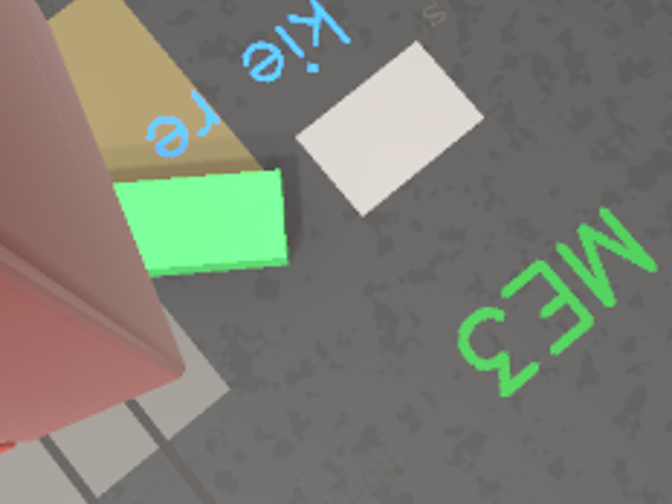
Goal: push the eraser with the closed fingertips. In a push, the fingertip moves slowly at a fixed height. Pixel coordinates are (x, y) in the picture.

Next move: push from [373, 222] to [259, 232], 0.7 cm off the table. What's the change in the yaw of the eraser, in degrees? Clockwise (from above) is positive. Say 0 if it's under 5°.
0
